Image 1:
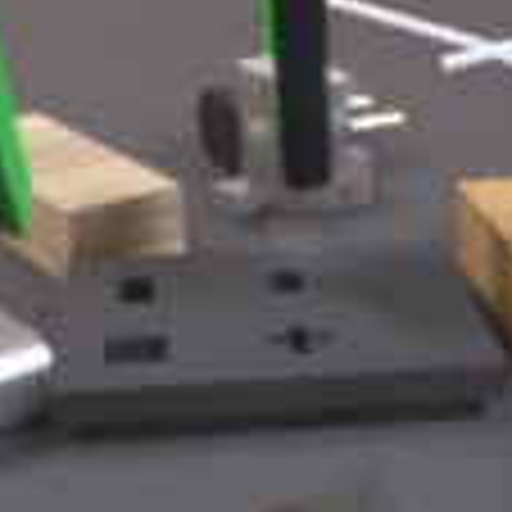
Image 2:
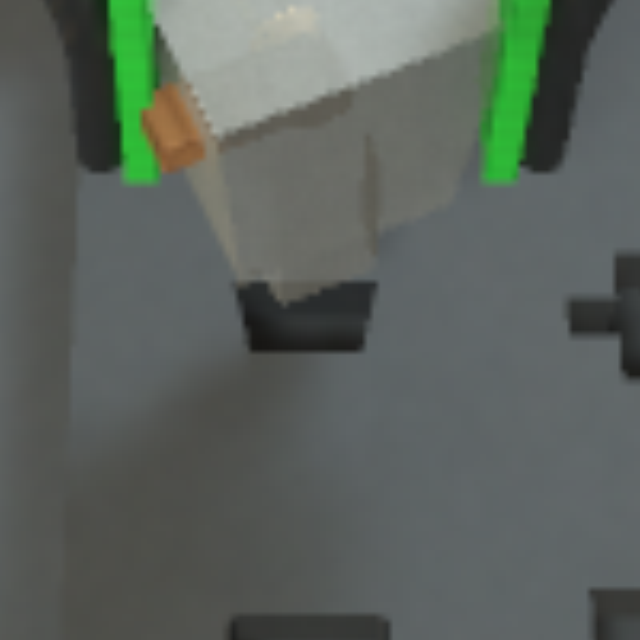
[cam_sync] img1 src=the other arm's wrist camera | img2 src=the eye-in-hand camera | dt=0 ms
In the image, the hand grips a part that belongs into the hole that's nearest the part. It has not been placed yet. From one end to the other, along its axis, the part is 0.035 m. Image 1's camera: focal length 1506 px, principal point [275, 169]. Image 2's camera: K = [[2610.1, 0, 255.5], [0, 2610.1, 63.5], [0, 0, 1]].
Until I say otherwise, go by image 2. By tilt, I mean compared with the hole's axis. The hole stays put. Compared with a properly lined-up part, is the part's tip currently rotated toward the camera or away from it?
The tip is rotated 2° toward the camera.
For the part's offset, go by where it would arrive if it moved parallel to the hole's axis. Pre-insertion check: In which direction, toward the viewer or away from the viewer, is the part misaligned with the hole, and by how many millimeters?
Away from the viewer, 1.3 mm
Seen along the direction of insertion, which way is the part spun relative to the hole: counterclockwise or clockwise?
It's spun counterclockwise.
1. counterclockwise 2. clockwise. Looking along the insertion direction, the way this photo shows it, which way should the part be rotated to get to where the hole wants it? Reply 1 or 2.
2
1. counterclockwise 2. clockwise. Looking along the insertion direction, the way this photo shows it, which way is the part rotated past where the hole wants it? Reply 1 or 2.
1
